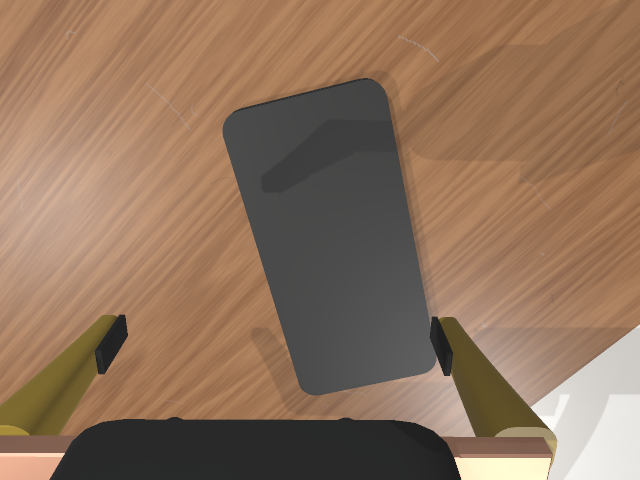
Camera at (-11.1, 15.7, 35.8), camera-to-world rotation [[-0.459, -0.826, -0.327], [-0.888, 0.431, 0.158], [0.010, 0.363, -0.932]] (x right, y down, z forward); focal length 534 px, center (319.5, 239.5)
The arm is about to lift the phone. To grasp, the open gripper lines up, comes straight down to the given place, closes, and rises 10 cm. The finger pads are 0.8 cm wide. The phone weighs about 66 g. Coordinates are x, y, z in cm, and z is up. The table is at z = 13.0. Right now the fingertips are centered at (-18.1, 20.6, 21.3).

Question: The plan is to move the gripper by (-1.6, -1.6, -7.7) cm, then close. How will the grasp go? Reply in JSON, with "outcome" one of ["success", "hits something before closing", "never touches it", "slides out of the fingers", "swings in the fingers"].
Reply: {"outcome": "success"}

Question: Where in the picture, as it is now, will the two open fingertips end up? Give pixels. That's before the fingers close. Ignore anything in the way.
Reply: (233, 250) and (441, 252)

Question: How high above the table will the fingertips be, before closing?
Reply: 0.5 cm

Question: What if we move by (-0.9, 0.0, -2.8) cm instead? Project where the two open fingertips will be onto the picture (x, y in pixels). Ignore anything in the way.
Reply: (165, 304) and (424, 305)

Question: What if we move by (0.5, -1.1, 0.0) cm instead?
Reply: (147, 296) and (457, 298)

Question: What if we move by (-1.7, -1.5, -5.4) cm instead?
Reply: (224, 273) and (453, 275)

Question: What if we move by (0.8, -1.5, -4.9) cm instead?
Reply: (190, 227) and (433, 229)
